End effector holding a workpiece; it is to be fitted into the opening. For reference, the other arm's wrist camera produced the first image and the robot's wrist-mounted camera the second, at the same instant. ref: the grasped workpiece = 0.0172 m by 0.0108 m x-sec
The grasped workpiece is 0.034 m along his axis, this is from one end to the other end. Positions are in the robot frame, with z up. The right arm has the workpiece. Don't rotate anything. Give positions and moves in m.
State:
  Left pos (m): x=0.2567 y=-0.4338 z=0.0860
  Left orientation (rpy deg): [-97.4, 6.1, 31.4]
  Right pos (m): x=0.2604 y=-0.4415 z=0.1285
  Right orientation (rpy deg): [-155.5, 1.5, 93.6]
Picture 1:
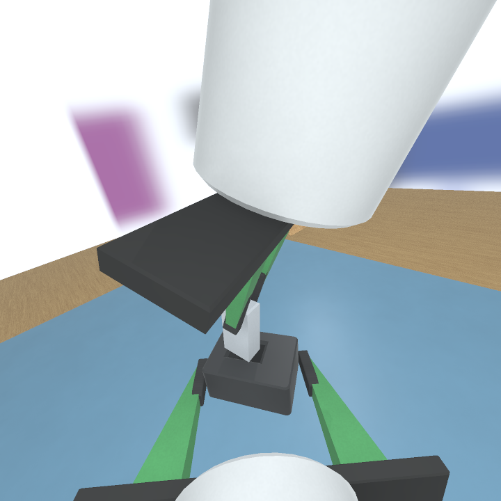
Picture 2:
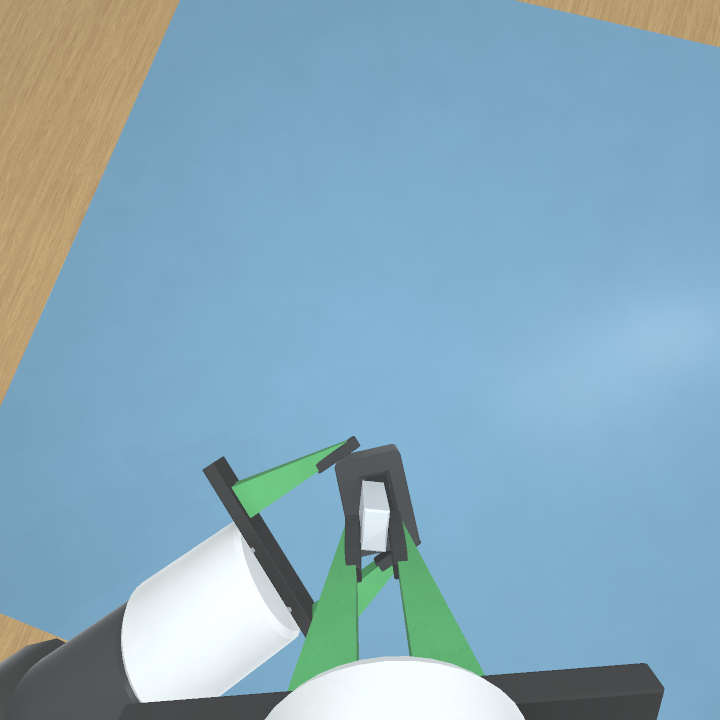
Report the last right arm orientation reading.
[-155.5, 1.5, 93.6]
